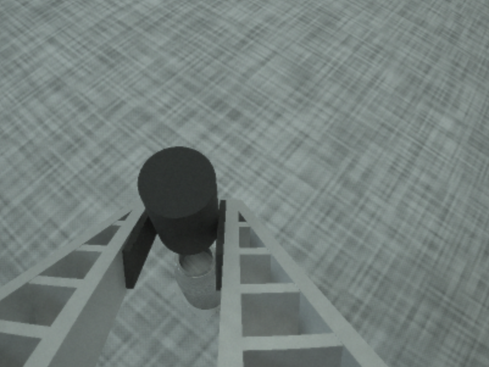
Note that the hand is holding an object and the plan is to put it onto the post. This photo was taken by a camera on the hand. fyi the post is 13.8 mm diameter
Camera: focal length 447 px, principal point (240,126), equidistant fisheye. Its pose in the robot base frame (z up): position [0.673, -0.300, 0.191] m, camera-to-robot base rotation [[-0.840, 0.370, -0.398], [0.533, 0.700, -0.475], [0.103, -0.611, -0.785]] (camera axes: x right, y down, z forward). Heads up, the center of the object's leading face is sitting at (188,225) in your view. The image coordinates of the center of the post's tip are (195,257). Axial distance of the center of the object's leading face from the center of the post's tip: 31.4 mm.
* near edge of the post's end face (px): (201,276)
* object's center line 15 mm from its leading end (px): (182,203)
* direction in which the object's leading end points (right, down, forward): [-0.01, 0.54, 0.84]
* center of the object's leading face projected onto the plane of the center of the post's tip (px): (197,257)
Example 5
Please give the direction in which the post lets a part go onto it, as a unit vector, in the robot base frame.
[-0.13, -0.03, -0.99]
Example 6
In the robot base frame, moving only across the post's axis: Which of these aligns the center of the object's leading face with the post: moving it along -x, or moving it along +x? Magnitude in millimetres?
0.6 mm +x
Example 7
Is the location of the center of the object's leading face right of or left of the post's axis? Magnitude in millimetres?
0.7 mm right
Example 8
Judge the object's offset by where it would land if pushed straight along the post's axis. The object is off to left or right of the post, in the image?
Right
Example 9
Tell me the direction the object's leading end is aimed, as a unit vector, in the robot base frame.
[-0.13, -0.03, -0.99]
